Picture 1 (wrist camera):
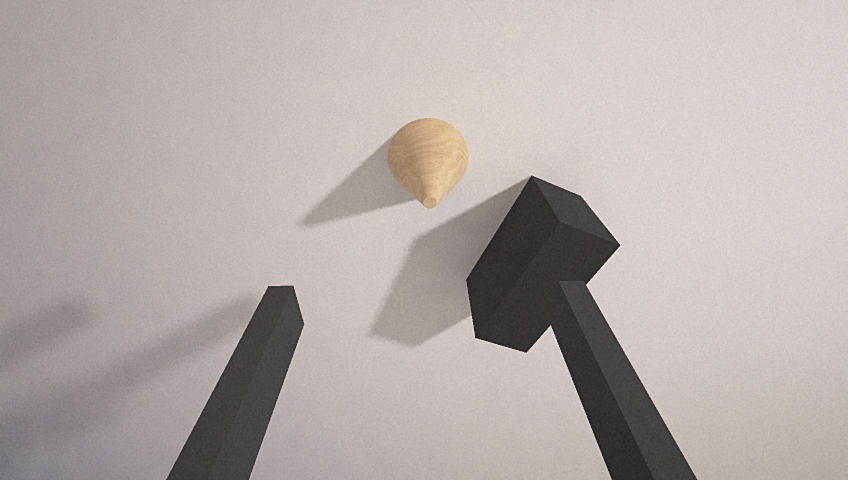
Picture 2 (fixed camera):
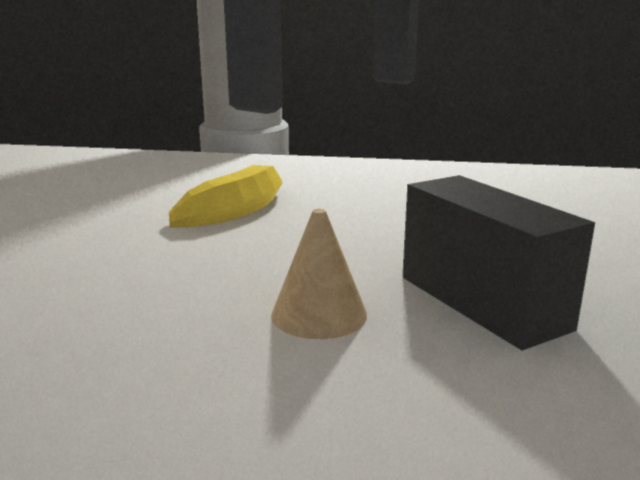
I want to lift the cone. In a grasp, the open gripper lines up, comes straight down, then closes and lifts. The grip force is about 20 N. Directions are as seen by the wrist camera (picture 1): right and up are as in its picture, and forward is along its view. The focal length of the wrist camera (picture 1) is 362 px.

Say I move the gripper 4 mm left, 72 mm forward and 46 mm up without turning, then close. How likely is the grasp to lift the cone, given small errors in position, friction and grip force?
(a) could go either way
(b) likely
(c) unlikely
a

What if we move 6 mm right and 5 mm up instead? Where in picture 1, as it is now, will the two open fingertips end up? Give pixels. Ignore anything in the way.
(317, 287) and (568, 283)

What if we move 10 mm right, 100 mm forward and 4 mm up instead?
(372, 267) and (510, 265)

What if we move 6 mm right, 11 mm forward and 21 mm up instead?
(325, 239) and (556, 235)

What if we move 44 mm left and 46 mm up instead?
(170, 167) and (421, 163)
